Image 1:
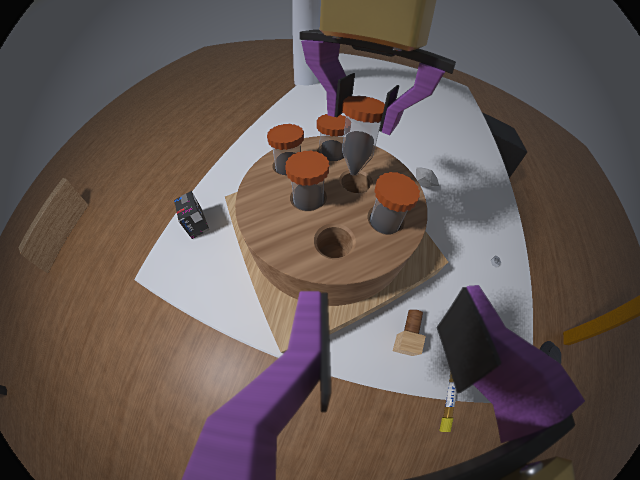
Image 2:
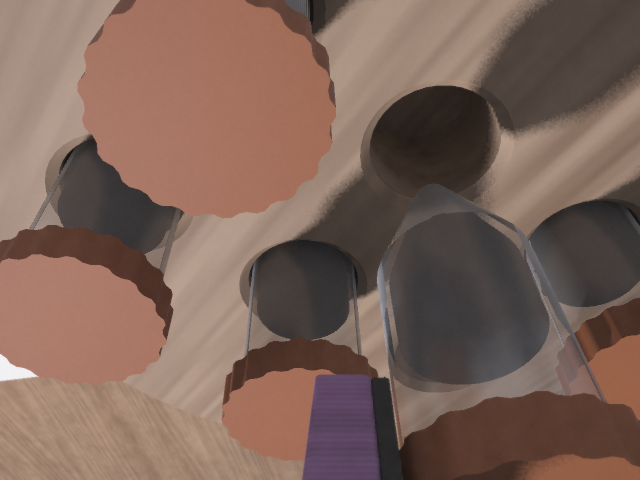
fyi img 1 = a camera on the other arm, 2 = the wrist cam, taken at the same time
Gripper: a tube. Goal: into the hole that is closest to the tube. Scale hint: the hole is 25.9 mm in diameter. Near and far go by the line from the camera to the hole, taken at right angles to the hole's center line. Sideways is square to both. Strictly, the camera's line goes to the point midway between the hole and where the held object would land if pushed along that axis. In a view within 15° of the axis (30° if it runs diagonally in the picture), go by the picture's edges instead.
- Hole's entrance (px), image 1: [356, 180]
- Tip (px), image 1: [353, 173]
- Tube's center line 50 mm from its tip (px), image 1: [363, 120]
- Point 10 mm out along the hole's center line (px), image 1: [357, 172]
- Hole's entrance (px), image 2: [436, 151]
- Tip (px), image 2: [431, 197]
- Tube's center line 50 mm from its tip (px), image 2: [501, 430]
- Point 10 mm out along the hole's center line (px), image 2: [445, 180]
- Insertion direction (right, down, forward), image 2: [-0.02, -0.64, 0.77]
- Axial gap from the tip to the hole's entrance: 10.5 mm
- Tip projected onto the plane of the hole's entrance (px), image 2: [423, 166]
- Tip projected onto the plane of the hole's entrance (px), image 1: [352, 182]

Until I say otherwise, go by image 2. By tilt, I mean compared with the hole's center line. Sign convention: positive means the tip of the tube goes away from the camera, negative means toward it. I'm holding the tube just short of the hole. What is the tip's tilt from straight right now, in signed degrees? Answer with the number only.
2

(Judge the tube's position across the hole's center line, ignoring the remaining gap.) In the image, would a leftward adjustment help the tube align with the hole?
No

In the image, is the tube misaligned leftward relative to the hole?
Yes

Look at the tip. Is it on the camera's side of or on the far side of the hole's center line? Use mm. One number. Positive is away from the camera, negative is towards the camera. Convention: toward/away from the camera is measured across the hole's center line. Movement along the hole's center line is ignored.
2.5

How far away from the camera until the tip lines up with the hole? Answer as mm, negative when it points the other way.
-2.5

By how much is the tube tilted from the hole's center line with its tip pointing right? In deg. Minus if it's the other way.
-1

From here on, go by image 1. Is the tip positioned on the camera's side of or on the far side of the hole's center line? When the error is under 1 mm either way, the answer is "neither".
Camera's side

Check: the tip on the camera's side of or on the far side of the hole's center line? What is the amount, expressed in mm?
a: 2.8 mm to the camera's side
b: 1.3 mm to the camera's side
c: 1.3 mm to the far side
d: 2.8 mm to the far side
a

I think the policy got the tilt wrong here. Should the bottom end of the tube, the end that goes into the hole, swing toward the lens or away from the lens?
away

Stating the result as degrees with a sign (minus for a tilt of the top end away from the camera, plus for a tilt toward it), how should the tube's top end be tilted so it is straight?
+2°
